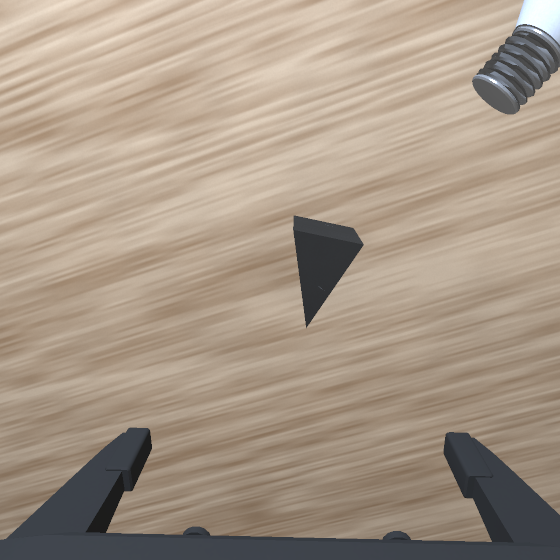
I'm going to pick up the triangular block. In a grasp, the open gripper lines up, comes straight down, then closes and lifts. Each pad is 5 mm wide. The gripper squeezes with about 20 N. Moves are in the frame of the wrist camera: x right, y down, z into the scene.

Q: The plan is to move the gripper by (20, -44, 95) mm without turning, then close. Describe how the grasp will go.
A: It's held firmly, and lifts cleanly.

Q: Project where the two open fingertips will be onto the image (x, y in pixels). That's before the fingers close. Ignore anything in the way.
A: (244, 287) and (414, 287)

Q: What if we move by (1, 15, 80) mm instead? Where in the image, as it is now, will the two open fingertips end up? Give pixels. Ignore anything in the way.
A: (202, 410) and (383, 412)

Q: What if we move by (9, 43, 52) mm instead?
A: (208, 495) and (417, 499)

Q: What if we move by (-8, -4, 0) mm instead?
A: (124, 426) and (415, 430)
